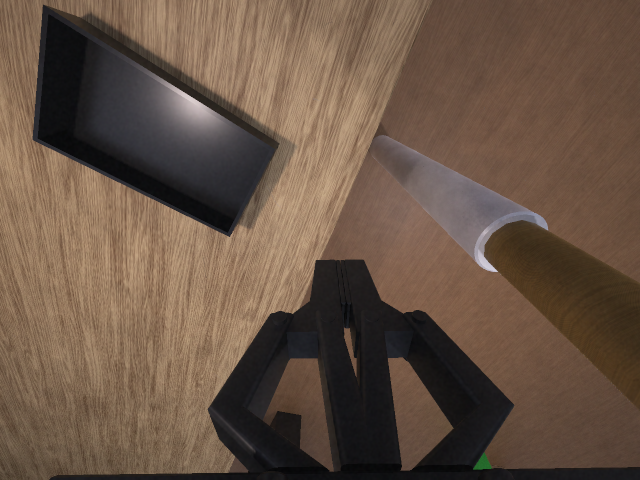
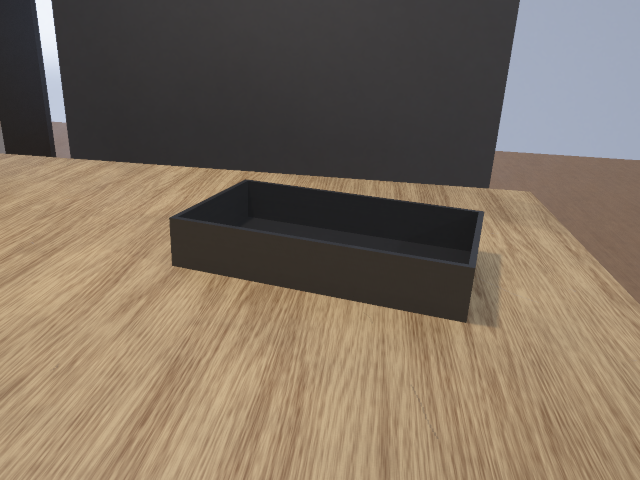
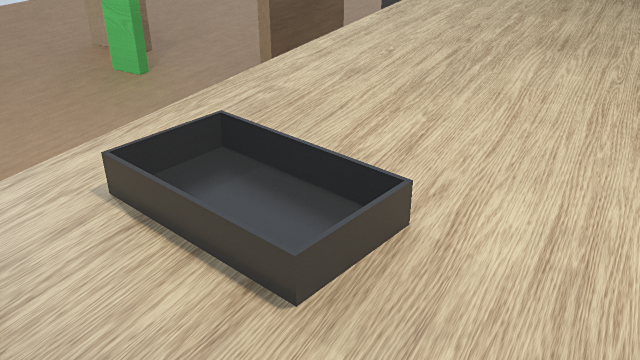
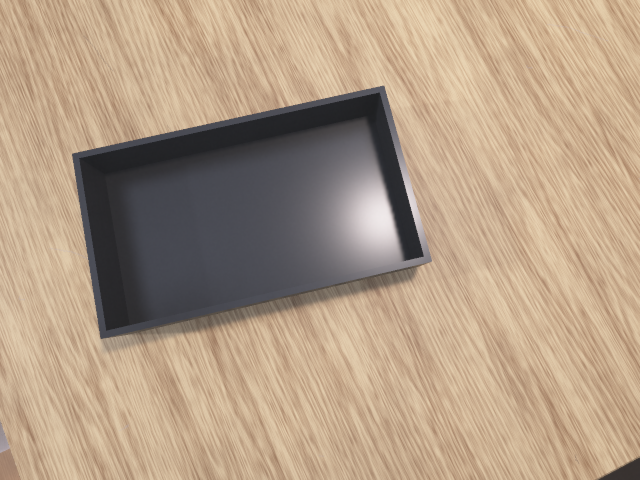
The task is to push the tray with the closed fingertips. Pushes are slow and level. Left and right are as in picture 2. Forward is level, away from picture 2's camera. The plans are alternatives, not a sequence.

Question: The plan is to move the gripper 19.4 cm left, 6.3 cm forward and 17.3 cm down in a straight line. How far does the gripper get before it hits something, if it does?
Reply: About 25.8 cm

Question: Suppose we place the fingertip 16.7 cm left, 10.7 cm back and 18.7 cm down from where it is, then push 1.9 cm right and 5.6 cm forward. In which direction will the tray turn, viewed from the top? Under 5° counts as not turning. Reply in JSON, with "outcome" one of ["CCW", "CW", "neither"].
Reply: {"outcome": "CCW"}

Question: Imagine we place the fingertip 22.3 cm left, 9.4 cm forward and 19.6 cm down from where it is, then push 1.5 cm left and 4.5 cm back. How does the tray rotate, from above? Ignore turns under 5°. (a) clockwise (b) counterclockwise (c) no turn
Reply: b

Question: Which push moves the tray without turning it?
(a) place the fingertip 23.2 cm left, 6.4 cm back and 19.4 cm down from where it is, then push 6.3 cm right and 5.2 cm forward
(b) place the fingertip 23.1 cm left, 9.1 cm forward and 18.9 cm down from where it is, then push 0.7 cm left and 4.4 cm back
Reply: (a)
